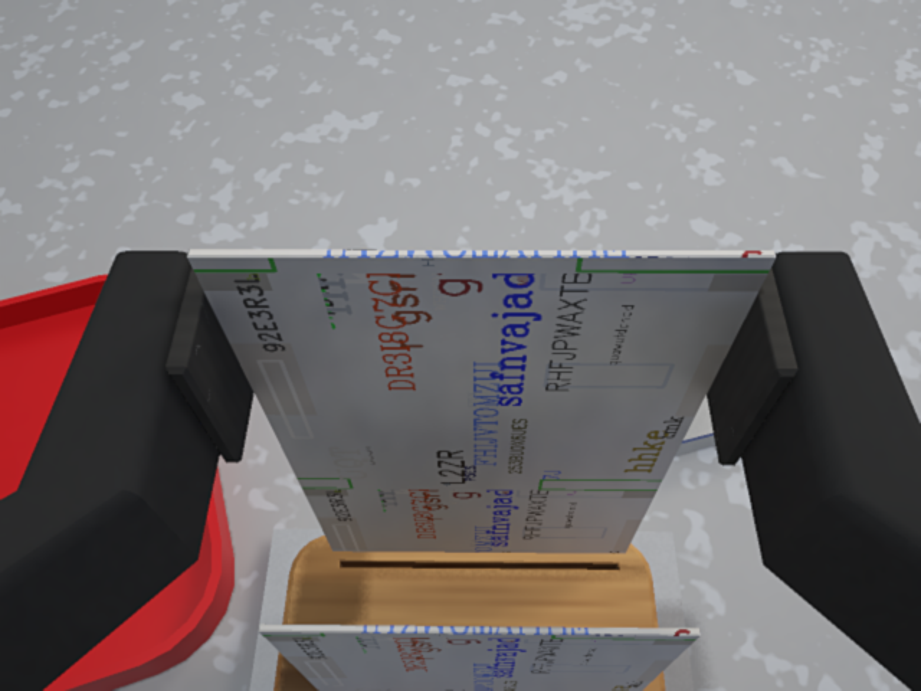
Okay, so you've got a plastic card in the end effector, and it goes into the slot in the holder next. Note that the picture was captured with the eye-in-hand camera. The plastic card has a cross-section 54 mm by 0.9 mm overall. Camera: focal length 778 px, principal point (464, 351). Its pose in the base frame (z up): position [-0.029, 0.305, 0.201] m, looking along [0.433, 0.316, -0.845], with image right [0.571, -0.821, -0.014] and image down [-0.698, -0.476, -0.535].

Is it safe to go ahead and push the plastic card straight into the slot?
Yes. It's lined up and straight, so push it straight in.
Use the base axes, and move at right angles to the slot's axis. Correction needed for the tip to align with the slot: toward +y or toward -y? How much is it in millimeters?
0.0 mm
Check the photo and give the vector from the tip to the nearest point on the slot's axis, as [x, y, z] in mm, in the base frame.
[0.0, 0.0, 0.0]
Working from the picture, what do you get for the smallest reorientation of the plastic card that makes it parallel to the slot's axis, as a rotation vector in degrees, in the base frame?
[0, 0, 0]
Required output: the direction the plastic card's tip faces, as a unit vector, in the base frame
[0.00, 0.00, -1.00]
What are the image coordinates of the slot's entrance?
(478, 565)
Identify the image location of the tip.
(478, 550)
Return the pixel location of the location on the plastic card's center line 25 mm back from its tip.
(478, 500)
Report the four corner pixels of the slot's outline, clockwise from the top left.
(345, 560), (612, 563), (613, 569), (344, 567)
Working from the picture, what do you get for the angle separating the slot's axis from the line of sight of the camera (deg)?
17.0
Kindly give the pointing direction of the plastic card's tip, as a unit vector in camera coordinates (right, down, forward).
[0.01, 0.53, 0.85]
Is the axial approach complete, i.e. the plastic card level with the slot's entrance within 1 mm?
no
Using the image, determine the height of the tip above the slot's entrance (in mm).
8.8
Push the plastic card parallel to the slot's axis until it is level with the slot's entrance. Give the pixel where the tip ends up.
(478, 565)
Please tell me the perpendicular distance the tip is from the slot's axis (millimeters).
0.0
